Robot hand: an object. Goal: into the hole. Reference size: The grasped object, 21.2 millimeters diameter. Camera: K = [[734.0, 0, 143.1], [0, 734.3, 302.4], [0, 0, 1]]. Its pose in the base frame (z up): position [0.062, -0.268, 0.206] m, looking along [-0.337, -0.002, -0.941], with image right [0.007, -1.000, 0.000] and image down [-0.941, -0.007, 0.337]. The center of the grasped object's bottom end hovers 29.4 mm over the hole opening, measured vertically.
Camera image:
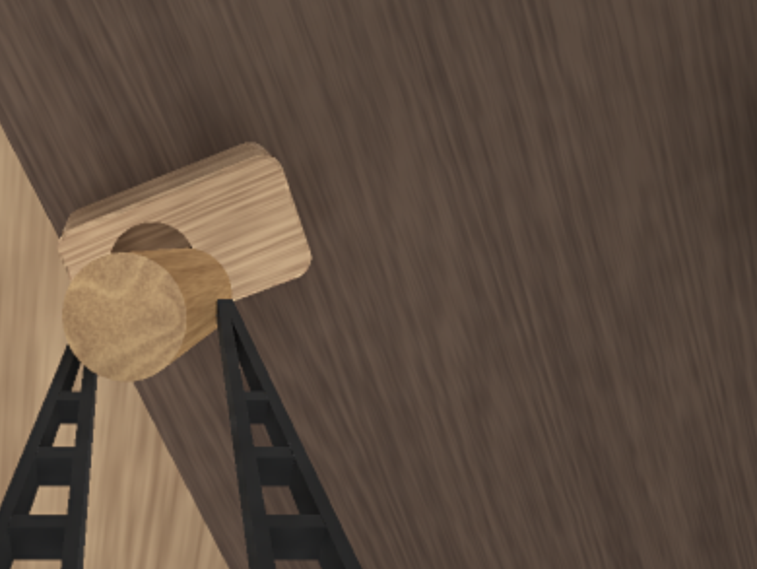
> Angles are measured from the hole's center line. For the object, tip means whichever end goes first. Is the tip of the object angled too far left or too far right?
Too far right

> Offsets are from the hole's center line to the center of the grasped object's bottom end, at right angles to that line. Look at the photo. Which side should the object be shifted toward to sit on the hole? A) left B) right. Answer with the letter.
A

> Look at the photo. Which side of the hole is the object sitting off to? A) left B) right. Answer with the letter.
B

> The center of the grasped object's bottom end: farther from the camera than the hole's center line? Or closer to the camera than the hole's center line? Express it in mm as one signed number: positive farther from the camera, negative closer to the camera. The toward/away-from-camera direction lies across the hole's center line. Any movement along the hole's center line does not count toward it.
-0.8

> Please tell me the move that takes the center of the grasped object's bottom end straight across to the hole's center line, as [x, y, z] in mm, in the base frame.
[-1.7, 7.6, 0.0]

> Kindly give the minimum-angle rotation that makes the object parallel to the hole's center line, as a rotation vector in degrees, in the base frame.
[15, -14, 0]

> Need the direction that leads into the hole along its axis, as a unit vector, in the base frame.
[0.00, 0.00, -1.00]

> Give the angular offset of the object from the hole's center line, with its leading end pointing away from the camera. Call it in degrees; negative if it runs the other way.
+16

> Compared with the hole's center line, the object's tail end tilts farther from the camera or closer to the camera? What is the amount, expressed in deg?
closer, 16°

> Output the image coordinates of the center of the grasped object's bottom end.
[186, 293]

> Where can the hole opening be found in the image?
[152, 264]

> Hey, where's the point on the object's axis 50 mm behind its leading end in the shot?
[127, 316]

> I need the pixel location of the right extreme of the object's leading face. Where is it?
[231, 289]

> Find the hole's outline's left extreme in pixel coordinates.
[109, 268]

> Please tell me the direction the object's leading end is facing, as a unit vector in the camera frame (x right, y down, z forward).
[0.25, -0.09, 0.96]

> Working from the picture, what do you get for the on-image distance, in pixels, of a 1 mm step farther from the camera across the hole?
3.5

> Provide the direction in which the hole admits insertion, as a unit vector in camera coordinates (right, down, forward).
[0.00, -0.34, 0.94]

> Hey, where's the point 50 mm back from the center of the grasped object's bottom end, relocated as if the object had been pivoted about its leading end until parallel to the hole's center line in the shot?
[202, 390]

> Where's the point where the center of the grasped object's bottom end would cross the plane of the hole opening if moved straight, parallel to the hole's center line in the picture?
[180, 258]

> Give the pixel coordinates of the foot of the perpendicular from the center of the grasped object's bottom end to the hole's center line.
[153, 300]
